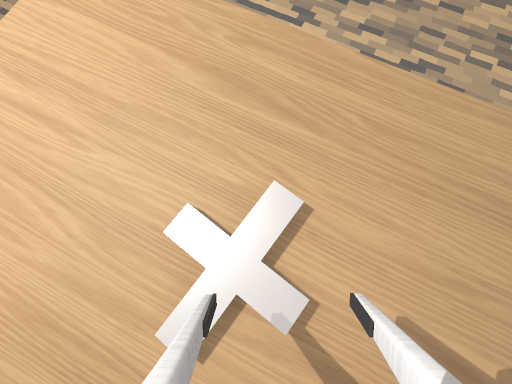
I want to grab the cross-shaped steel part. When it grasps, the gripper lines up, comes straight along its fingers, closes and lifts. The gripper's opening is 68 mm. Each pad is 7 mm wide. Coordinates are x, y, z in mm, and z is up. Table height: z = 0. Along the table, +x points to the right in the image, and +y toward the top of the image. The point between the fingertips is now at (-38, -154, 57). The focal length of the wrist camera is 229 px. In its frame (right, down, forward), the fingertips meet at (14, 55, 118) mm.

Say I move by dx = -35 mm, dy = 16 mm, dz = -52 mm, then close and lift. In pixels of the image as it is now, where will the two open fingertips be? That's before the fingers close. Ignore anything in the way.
(184, 259) and (274, 259)

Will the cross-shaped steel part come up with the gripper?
Yes

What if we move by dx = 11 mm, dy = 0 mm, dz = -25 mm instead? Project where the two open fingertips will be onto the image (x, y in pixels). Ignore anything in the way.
(241, 290) and (352, 289)

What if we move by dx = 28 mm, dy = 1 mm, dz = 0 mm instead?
(271, 298) and (405, 297)

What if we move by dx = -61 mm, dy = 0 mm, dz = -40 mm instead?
(140, 285) and (238, 284)

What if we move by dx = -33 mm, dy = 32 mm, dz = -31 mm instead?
(179, 238) and (279, 237)

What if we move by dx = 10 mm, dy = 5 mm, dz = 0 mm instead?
(236, 290) and (368, 289)

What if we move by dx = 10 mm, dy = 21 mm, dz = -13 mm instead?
(239, 256) and (354, 255)
